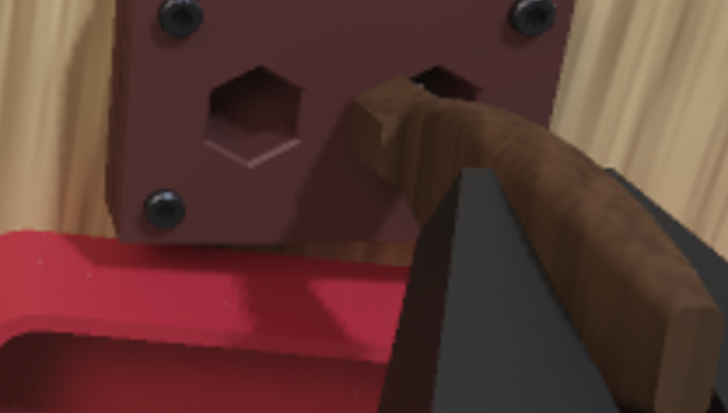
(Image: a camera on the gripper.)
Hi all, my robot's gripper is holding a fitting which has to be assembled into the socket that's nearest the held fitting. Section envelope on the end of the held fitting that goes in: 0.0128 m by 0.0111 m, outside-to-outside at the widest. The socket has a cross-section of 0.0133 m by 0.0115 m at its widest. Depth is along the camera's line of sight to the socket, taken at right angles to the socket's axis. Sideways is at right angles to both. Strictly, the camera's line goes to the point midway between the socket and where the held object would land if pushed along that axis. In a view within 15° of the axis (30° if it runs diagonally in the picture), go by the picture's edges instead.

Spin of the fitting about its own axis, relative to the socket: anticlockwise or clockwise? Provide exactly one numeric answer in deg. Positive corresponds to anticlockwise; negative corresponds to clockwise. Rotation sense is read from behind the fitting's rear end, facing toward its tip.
0
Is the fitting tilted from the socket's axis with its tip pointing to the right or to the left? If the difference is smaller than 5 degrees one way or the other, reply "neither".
neither
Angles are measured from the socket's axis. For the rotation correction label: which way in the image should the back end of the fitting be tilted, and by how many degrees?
Left, 4°
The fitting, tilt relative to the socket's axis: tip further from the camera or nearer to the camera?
further
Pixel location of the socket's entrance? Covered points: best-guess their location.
(430, 116)
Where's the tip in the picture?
(393, 121)
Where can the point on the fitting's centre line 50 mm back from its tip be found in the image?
(644, 328)
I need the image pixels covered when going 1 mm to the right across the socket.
8.1
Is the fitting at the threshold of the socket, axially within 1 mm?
yes
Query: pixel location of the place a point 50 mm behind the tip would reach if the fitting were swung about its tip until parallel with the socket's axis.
(639, 380)
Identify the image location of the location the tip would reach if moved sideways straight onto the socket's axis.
(432, 118)
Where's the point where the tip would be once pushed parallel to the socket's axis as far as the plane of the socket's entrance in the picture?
(390, 118)
